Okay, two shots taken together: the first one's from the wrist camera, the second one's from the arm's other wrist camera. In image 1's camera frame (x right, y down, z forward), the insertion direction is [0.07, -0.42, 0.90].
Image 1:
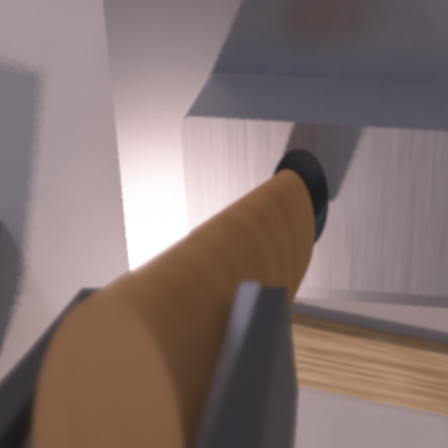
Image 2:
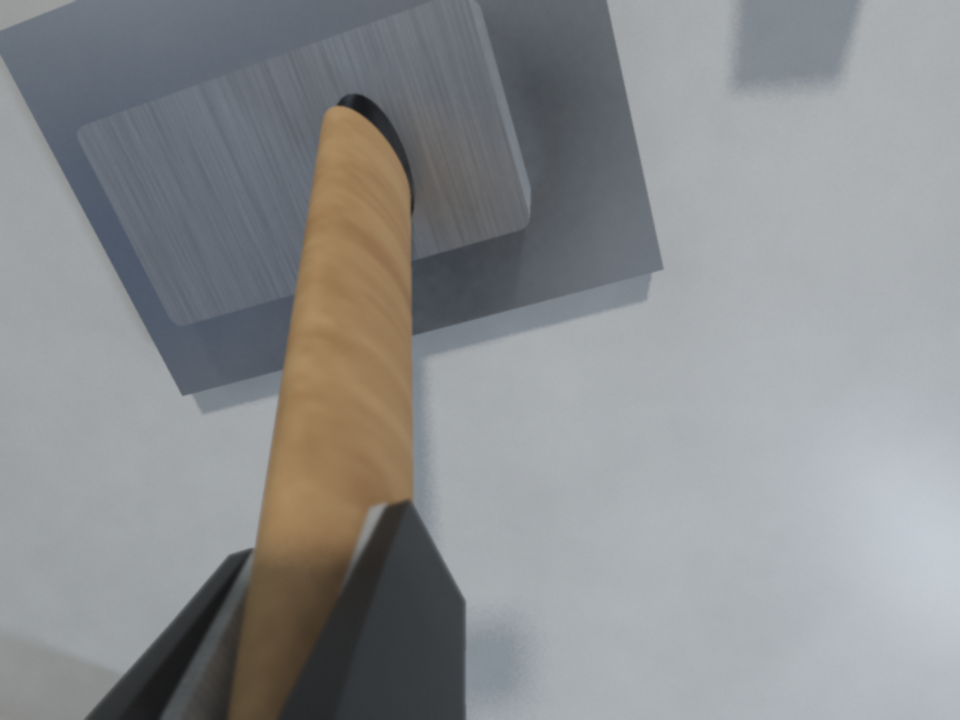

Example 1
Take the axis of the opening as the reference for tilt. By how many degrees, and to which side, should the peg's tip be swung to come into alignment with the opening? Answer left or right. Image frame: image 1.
5 degrees, left
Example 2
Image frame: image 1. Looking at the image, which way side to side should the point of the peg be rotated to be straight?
Left
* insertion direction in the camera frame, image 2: [0.07, -0.42, 0.90]
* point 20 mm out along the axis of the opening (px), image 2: (352, 183)
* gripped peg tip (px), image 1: (288, 227)
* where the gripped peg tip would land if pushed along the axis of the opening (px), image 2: (378, 158)
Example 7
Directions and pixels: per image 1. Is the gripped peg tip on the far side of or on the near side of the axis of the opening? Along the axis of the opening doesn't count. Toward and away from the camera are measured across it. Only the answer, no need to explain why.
far side
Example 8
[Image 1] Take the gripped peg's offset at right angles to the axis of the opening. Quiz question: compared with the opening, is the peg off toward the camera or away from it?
Away from it
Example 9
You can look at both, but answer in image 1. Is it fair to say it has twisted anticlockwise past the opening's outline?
Yes
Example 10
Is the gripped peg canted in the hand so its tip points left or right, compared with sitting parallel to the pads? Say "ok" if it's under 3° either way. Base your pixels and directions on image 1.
ok
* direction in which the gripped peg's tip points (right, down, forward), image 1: [0.08, -0.02, 1.00]
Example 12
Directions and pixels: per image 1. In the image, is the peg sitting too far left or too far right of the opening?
Left
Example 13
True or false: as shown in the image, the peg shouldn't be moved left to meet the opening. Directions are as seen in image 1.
True
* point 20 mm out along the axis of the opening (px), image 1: (289, 246)
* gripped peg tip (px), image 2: (368, 166)
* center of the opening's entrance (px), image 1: (299, 202)
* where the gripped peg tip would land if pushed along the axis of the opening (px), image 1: (293, 205)
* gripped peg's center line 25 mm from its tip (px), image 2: (363, 241)
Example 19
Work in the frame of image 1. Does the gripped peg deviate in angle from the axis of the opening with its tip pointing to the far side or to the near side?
far side
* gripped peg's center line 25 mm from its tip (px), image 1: (273, 247)
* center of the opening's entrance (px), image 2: (373, 166)
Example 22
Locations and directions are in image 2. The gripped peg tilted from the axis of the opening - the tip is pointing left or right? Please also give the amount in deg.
8° left
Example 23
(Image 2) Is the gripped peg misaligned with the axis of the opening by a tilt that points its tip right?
no
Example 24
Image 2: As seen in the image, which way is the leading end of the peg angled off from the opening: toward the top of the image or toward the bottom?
top
